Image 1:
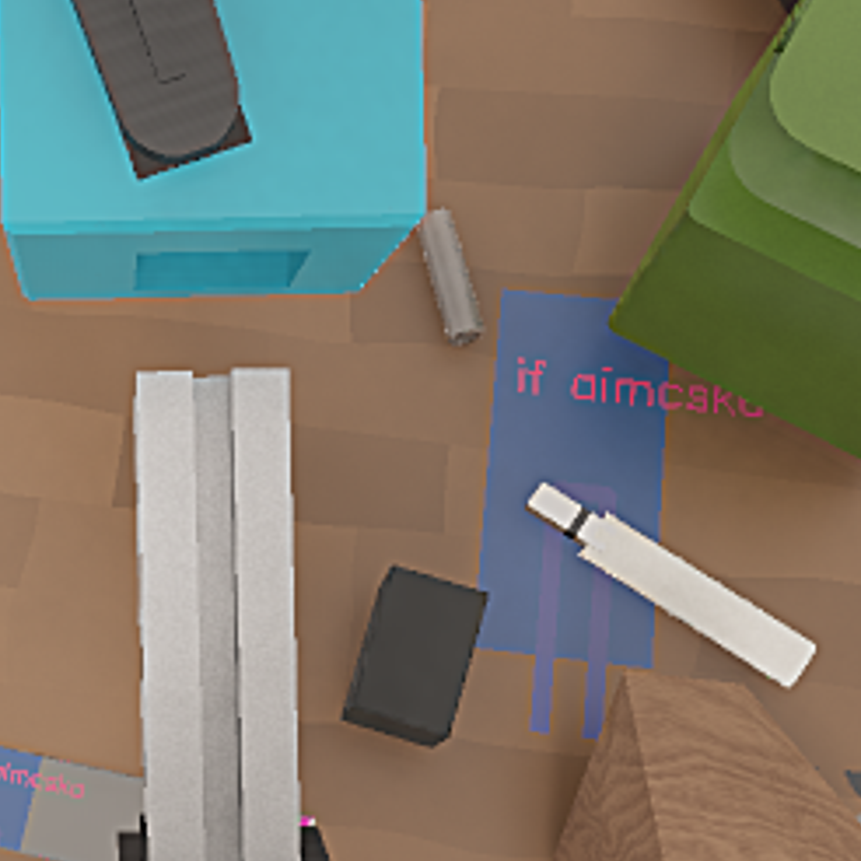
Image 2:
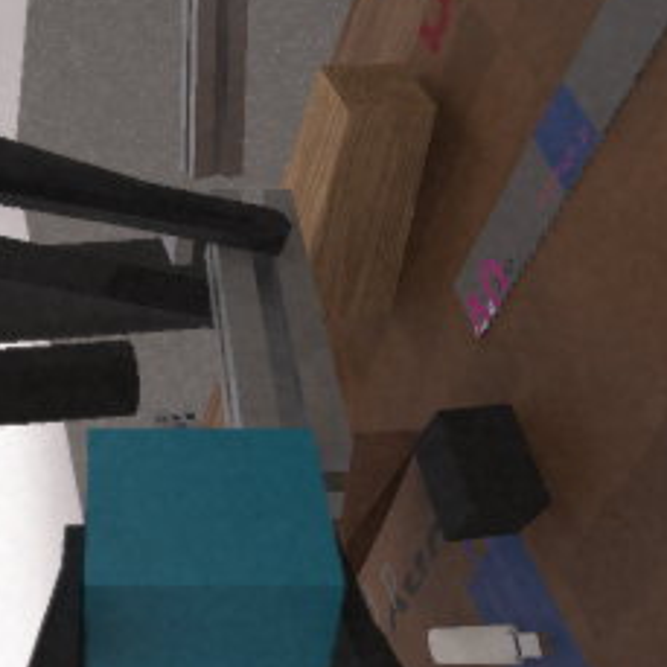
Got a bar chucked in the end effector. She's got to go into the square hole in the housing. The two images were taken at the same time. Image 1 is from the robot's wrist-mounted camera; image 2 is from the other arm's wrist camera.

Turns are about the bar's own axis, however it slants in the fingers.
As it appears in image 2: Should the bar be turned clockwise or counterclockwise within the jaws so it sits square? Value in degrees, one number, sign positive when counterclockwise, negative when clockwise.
0
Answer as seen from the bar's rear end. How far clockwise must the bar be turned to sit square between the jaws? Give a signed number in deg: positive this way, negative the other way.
0
